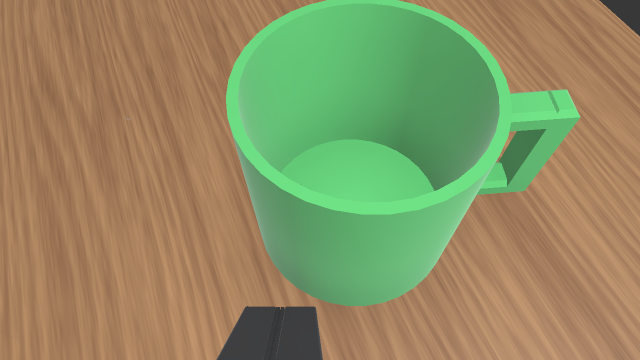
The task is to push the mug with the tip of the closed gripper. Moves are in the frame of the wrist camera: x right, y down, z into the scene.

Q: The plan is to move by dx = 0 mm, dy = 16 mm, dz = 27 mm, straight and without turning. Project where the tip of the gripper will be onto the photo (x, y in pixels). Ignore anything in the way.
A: (289, 351)

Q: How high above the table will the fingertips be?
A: 36 mm

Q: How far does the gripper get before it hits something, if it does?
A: All the way

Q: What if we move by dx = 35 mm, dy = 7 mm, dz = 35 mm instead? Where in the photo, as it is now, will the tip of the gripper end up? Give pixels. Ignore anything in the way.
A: (396, 314)

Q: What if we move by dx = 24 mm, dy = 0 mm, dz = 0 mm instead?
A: (375, 327)

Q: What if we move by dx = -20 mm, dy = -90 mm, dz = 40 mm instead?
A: (232, 23)

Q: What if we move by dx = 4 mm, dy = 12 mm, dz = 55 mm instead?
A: (305, 310)

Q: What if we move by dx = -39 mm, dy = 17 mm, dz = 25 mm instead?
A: (160, 355)

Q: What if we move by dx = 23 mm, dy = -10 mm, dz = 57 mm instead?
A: (355, 250)

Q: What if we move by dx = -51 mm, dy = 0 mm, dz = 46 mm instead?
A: (145, 284)

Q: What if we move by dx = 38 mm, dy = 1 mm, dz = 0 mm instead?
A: (432, 330)
